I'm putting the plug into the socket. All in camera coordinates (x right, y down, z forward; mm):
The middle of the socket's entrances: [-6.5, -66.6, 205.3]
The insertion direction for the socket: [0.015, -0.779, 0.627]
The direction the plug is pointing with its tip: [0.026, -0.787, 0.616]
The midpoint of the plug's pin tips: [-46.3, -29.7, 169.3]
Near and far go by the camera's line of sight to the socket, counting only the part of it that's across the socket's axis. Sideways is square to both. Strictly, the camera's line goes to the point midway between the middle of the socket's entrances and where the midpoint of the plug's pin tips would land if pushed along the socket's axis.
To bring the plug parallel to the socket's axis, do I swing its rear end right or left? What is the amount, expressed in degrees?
0.4 degrees right
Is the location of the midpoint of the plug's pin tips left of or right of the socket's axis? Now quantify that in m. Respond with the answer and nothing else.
0.0390 m left
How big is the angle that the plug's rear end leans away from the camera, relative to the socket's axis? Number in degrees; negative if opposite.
1.0
